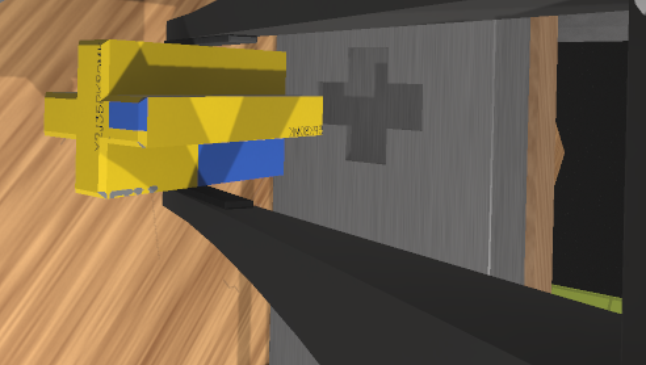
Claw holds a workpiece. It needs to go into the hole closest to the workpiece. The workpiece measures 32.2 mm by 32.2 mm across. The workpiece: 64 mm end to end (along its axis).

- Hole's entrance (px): (366, 104)
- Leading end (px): (272, 112)
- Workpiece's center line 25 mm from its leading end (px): (211, 114)
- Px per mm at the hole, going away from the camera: 2.9
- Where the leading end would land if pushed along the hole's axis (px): (366, 109)
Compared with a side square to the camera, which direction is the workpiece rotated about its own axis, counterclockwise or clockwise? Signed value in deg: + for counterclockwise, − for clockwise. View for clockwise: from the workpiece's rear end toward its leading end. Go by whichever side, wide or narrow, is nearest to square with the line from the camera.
-4
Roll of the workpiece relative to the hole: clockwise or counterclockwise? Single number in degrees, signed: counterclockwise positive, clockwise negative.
0
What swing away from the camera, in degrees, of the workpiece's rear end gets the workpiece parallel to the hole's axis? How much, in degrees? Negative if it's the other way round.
0
